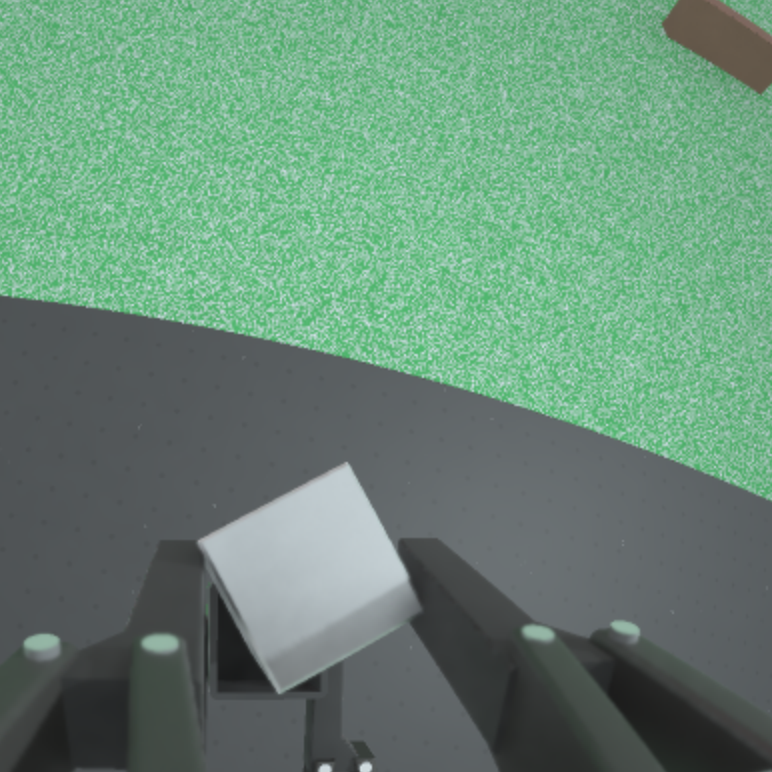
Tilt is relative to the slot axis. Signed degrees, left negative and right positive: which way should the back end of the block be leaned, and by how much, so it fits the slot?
+2°

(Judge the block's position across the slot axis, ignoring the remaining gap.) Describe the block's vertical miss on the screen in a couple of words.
Too far up

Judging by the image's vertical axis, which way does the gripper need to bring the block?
Down

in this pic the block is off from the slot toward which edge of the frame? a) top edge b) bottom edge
a

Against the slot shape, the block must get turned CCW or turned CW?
CW

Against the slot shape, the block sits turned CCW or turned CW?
CCW

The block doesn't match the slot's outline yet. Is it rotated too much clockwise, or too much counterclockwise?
It's rotated too much counterclockwise.

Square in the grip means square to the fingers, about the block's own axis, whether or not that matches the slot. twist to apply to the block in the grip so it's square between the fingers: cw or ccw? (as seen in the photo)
cw

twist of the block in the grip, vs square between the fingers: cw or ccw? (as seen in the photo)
ccw

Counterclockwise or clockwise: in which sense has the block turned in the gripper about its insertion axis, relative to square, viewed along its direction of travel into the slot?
Counterclockwise
